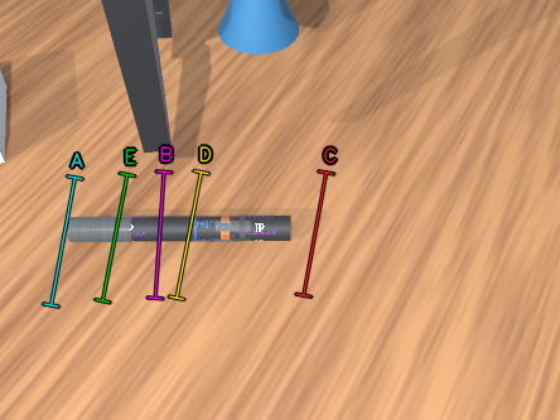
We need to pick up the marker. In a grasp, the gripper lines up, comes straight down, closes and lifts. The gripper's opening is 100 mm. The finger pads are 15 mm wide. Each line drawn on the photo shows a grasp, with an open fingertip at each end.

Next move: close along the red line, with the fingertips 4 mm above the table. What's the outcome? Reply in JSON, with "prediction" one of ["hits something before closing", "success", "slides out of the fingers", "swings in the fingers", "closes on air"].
{"prediction": "closes on air"}
